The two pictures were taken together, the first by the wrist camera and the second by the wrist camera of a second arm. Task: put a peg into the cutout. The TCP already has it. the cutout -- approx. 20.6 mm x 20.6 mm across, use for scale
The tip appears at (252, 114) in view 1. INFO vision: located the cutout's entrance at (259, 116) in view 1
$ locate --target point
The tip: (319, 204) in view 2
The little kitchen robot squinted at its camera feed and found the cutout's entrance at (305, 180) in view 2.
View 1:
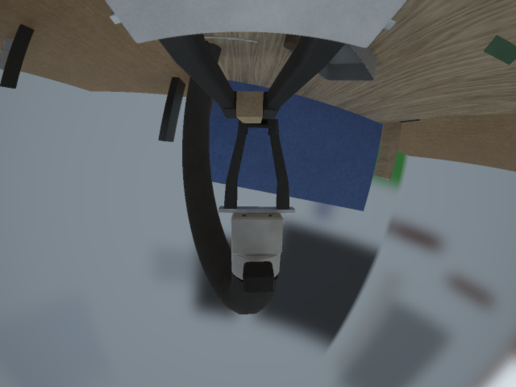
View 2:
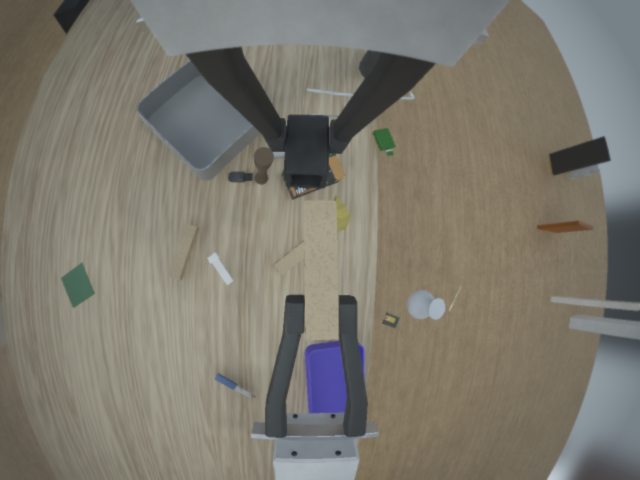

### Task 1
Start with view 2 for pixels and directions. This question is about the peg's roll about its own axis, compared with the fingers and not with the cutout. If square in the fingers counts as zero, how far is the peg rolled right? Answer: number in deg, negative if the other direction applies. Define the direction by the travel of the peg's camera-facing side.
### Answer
0
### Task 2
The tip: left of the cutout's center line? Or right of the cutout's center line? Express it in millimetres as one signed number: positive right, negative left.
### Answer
9.2
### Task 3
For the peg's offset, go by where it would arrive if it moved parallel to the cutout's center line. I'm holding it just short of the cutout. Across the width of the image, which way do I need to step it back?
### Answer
To the left.
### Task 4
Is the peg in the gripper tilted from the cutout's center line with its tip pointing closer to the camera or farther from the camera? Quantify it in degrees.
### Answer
1° closer
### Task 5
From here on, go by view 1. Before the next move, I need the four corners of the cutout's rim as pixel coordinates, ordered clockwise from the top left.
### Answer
(251, 107), (268, 108), (267, 124), (250, 124)
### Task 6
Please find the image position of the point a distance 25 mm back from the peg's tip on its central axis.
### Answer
(251, 112)
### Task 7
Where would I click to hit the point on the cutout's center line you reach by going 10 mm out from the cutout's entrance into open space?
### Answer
(259, 115)
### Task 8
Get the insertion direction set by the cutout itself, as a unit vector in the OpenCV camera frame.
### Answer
[-0.03, -0.29, 0.96]
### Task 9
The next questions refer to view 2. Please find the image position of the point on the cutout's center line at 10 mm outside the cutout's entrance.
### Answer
(305, 195)
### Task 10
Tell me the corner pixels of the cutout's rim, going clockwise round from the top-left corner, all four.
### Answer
(289, 174), (322, 175), (320, 186), (291, 185)
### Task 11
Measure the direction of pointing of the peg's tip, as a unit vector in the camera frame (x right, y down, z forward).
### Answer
[-0.01, -0.99, 0.13]
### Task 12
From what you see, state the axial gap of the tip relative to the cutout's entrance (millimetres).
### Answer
16.3
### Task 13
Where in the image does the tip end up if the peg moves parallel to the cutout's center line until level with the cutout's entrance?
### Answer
(319, 181)
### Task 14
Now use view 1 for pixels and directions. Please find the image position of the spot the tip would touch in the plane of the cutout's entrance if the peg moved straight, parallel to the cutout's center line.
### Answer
(251, 115)
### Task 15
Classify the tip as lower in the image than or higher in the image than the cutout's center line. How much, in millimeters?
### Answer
0.4 mm higher
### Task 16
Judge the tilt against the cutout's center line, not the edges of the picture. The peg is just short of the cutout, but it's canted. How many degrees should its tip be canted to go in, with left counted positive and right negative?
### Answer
+2°
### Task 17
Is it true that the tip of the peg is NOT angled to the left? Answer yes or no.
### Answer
yes
